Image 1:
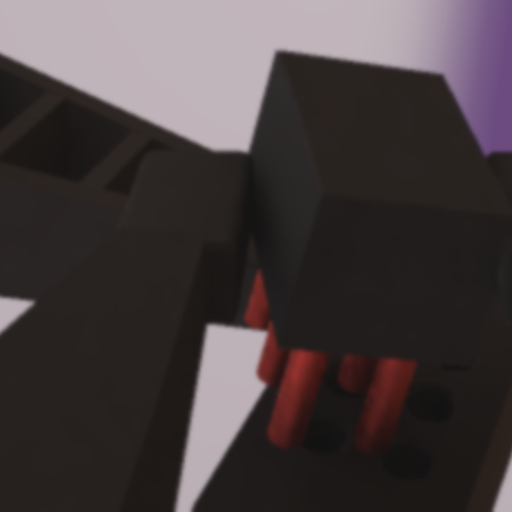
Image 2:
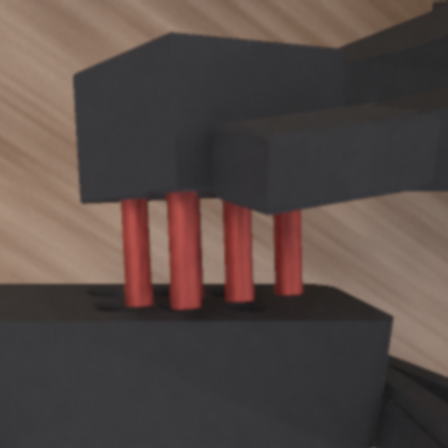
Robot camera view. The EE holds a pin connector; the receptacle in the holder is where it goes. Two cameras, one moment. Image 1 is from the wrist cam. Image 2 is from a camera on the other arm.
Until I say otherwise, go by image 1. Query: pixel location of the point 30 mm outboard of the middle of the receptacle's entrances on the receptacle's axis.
[423, 108]
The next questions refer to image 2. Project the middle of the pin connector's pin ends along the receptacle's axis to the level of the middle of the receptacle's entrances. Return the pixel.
[213, 312]
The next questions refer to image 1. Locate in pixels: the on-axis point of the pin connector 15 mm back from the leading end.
[354, 243]
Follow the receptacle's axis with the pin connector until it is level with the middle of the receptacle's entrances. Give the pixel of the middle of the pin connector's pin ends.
[312, 392]
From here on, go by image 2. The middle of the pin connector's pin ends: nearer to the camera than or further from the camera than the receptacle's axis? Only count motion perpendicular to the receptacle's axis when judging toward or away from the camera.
nearer
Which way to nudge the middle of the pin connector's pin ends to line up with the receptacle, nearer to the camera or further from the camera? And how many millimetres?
5.6 mm further
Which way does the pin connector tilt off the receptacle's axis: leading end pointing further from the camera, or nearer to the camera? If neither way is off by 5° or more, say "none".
nearer
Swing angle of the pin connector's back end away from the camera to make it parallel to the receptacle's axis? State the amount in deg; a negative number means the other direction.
-8
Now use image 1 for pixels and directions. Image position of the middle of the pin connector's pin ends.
[313, 379]
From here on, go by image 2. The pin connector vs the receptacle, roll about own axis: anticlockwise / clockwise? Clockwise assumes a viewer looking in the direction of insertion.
anticlockwise
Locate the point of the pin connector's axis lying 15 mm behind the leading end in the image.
[209, 169]
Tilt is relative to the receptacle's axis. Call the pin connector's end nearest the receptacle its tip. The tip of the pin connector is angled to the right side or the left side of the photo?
It is angled to the right side.
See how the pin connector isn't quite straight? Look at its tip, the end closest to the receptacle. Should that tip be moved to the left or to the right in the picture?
Left
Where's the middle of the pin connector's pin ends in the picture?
[214, 299]
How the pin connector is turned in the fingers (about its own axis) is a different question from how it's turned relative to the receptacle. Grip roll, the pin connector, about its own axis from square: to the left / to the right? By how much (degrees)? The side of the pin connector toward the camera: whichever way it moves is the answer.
12° right
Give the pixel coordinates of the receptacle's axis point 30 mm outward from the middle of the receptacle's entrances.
[188, 46]
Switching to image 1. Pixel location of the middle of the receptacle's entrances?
[390, 390]
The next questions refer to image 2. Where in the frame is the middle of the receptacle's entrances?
[173, 299]
